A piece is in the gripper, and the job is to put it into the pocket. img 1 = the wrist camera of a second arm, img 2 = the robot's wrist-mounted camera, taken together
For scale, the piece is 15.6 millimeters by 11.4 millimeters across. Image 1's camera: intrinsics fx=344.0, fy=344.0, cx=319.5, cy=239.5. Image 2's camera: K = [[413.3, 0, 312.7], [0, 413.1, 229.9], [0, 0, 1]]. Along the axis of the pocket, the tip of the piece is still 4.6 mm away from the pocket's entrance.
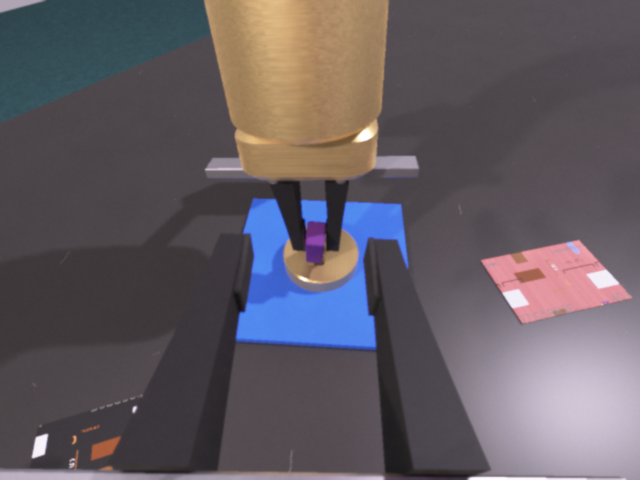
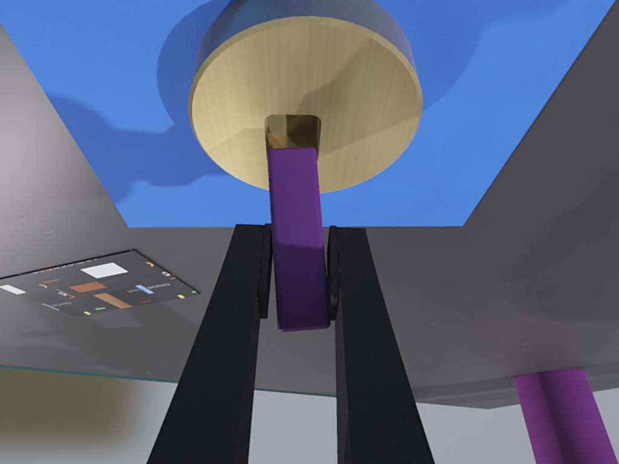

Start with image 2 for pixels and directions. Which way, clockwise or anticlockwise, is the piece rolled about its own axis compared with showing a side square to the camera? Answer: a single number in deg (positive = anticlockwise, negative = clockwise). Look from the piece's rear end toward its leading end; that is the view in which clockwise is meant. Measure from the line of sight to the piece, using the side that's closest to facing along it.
-2
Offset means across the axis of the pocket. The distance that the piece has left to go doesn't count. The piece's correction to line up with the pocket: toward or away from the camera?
Toward
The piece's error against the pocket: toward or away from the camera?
Away
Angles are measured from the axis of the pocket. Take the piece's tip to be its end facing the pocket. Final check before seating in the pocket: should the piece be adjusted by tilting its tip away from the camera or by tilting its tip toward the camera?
It should be adjusted by tilting its tip 21° away from the camera.
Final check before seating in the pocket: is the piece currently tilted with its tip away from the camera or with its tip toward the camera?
It is tilted with its tip 21° toward the camera.
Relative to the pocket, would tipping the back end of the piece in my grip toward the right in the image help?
No
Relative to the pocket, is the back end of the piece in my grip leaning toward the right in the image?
Yes
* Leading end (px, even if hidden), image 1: (314, 252)
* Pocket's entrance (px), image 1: (315, 255)
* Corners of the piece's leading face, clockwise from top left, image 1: (308, 242), (322, 243), (321, 262), (307, 261)
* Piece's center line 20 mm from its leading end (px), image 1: (315, 243)
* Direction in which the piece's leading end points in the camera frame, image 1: [-0.03, 0.32, 0.95]
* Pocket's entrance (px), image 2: (292, 141)
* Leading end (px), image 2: (290, 158)
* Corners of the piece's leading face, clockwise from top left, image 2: (269, 148), (313, 146), (309, 167), (271, 169)
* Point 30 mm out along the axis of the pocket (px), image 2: (294, 247)
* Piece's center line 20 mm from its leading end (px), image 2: (296, 239)
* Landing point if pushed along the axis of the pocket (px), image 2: (290, 144)
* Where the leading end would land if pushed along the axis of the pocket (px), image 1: (315, 256)
